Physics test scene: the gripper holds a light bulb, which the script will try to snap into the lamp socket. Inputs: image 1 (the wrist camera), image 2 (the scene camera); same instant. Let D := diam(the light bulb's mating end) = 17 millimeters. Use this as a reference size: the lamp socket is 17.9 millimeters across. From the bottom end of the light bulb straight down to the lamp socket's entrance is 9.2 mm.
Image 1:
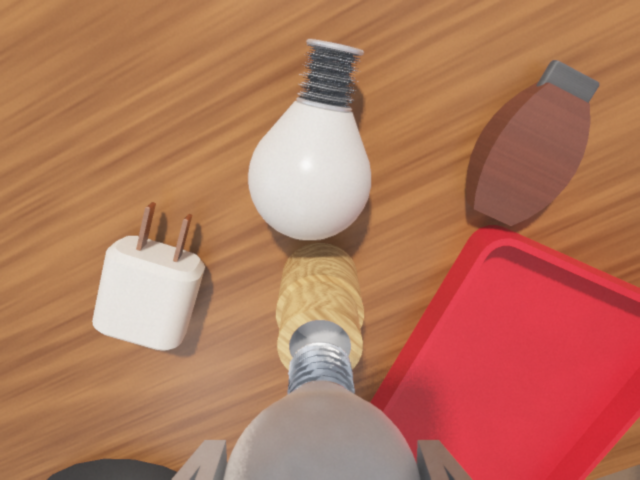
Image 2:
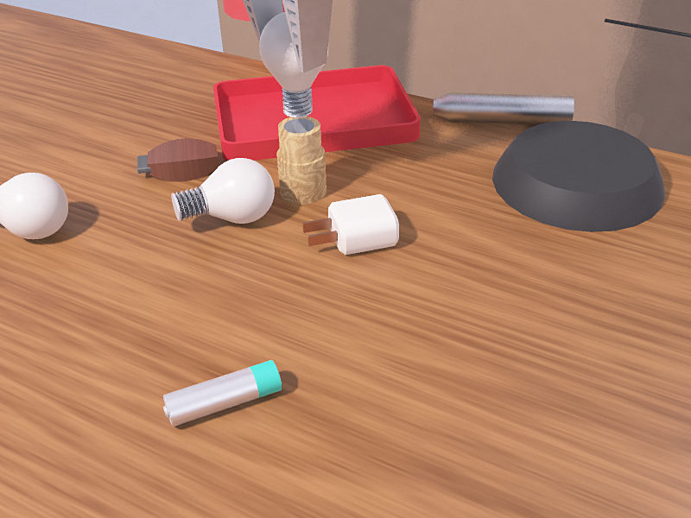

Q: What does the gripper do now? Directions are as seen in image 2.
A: It's lined up and straight, so slide it straight in.
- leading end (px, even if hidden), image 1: (320, 366)
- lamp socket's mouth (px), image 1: (320, 346)
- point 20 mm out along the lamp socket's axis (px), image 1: (320, 393)
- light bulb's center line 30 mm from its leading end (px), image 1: (321, 455)
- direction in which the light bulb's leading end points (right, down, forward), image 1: [0.00, -0.36, 0.93]
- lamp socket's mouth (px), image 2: (299, 125)
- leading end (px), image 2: (298, 111)
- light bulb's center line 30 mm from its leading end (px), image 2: (295, 62)
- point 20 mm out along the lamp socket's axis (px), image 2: (297, 94)
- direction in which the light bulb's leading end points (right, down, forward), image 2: [0.02, 0.79, 0.62]
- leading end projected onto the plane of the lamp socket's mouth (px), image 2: (299, 125)
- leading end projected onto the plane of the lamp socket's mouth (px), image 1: (320, 346)

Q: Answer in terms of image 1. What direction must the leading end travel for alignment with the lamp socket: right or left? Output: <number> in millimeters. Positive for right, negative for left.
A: -0.2
